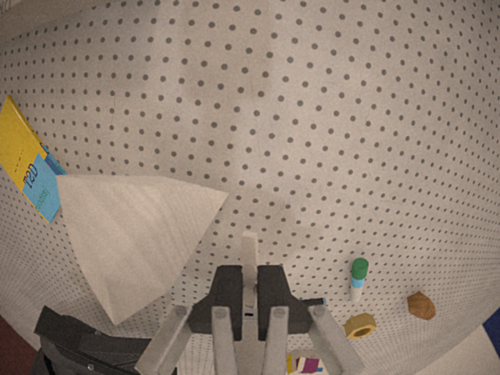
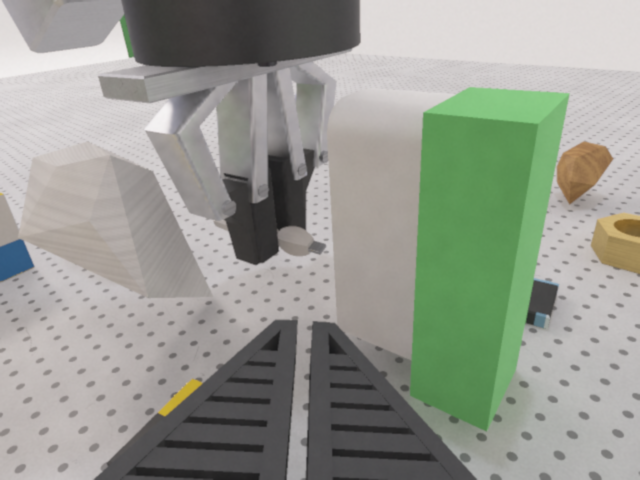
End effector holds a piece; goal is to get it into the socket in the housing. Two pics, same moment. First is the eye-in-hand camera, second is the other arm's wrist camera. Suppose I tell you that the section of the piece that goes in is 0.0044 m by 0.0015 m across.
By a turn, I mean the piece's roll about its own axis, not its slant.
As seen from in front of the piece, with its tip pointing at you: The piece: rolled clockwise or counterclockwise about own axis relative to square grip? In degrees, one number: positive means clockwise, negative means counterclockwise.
-18

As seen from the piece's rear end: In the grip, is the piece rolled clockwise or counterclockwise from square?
clockwise

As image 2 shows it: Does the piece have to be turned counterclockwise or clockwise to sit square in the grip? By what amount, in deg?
clockwise, 18°

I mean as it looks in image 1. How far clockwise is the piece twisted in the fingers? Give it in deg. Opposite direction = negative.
+18
